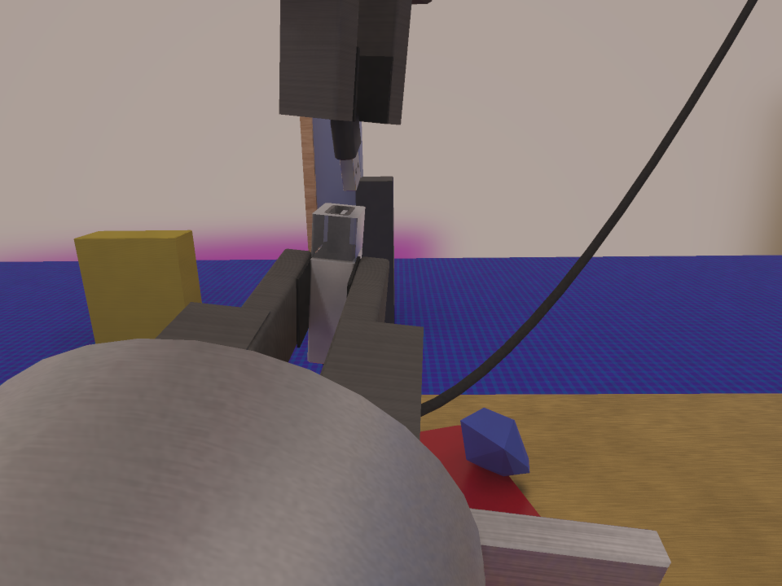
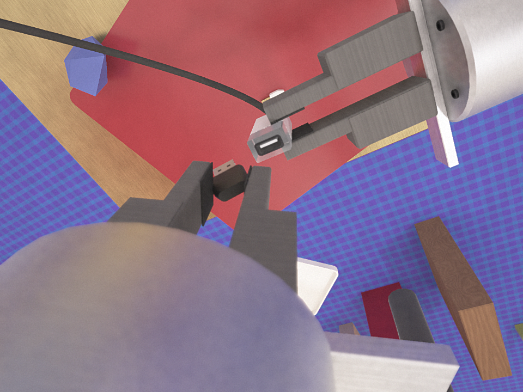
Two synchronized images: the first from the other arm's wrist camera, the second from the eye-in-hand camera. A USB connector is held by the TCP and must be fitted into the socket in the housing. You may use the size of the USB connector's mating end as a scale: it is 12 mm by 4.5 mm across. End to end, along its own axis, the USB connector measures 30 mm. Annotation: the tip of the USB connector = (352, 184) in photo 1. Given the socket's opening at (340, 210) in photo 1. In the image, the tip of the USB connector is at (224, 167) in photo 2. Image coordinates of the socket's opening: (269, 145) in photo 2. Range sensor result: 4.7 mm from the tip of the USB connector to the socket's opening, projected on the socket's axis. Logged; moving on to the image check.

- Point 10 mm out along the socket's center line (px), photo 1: (342, 176)
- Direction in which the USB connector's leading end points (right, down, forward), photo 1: [0.06, 0.81, 0.59]
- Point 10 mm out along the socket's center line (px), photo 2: (267, 151)
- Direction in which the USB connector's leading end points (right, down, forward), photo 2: [-0.23, -0.44, 0.87]
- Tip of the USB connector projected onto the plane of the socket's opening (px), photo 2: (226, 164)
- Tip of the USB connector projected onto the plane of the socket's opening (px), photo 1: (351, 197)
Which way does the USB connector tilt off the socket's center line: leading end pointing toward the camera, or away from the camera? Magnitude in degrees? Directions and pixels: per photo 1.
Away, 16 deg
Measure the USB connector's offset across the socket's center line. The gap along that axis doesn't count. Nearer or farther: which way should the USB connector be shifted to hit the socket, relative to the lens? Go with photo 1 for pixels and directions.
Nearer
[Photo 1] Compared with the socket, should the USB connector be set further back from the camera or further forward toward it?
Further forward
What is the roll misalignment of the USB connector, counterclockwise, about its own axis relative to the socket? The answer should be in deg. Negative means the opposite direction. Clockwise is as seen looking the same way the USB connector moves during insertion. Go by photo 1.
0
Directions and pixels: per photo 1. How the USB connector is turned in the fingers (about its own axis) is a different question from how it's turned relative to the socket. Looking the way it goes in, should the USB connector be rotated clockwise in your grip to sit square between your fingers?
Yes
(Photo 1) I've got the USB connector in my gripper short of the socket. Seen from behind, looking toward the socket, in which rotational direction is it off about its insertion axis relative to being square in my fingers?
Counter-clockwise
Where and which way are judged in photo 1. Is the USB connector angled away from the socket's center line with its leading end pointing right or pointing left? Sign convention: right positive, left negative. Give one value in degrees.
10
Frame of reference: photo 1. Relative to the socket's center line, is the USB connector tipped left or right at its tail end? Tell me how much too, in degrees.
Left, 10 deg
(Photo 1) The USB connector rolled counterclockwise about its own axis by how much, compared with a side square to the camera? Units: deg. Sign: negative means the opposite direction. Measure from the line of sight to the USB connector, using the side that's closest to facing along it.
-11
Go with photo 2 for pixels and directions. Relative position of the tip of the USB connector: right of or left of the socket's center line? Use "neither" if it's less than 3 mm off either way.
Left
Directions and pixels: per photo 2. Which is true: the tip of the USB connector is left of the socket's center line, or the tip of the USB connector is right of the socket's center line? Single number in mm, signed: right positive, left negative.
-18.2
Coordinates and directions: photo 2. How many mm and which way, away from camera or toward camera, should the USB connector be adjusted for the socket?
18.7 mm toward the camera.
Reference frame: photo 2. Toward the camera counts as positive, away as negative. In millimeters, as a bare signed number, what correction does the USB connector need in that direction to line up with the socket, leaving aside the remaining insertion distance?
18.7
